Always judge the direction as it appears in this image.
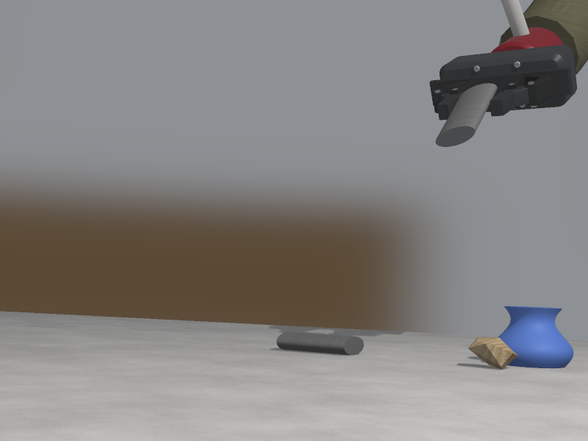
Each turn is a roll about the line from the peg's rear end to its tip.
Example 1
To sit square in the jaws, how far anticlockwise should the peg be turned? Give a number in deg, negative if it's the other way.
-18
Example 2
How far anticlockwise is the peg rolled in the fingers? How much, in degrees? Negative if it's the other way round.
18
